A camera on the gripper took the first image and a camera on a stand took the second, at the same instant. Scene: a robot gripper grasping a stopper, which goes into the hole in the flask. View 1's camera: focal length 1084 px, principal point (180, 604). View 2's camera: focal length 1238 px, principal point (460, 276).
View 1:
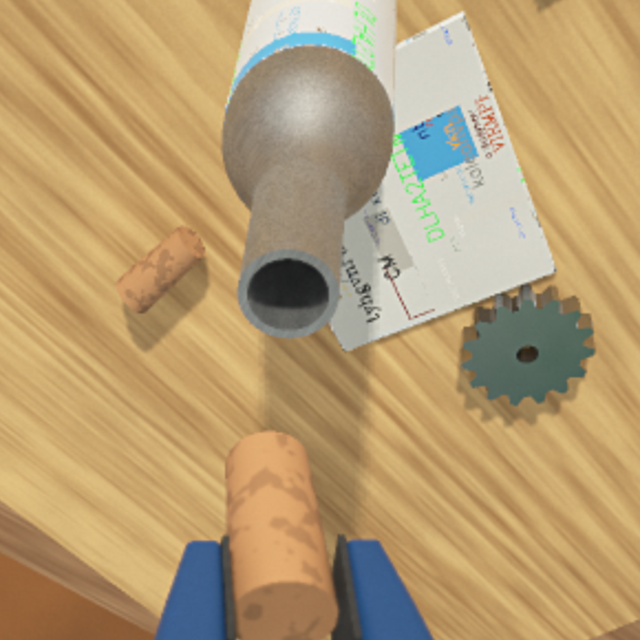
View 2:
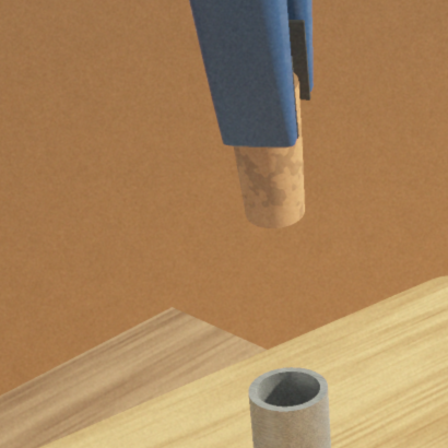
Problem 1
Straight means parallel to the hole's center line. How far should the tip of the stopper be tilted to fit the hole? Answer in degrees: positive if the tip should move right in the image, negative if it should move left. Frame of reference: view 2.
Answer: -1.8°
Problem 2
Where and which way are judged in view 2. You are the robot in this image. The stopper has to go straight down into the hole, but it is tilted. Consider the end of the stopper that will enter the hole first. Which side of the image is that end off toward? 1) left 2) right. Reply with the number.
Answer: 2
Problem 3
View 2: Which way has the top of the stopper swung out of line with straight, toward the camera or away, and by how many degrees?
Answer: Toward the camera, 8.7°
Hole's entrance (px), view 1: (287, 295)
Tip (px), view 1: (266, 463)
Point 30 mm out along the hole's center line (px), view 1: (271, 430)
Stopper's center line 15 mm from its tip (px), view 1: (276, 552)
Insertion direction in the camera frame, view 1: [0.13, -0.75, 0.65]
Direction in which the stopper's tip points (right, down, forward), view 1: [-0.02, -0.76, 0.65]
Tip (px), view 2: (275, 211)
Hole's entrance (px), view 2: (288, 388)
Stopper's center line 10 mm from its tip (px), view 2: (269, 161)
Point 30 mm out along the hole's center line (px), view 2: (278, 243)
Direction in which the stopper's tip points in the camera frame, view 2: [0.00, 0.80, 0.61]
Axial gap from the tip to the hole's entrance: 3.60 cm
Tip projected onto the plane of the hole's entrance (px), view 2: (287, 388)
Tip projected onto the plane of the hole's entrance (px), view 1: (287, 296)
